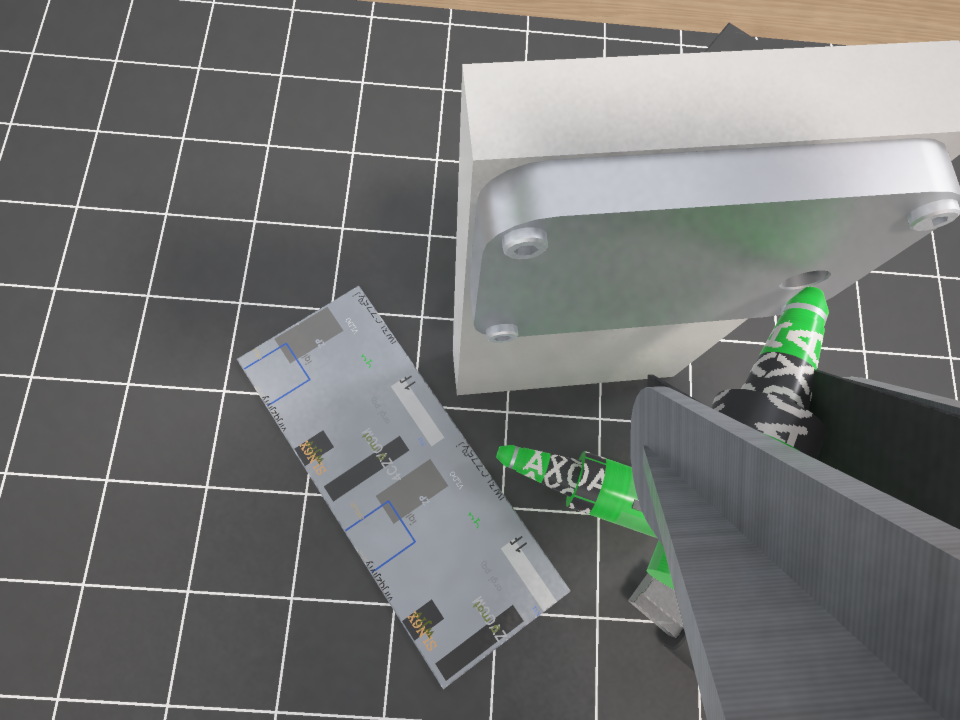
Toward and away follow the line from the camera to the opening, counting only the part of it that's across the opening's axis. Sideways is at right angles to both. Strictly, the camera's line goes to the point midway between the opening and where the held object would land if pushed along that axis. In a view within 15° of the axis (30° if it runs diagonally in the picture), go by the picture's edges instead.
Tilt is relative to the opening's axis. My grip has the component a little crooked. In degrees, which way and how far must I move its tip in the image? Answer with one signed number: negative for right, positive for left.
26°
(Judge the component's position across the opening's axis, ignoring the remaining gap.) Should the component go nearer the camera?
No
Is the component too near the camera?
Yes
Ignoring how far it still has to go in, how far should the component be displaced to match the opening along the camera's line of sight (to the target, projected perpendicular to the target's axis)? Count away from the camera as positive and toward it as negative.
+1.2 mm
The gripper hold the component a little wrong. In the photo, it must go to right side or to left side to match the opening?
Left side
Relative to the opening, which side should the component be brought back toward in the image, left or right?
Left
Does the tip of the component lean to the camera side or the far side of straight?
It leans to the far side, by 20°.
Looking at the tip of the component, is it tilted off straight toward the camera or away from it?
Away
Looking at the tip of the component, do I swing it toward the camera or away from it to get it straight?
Toward
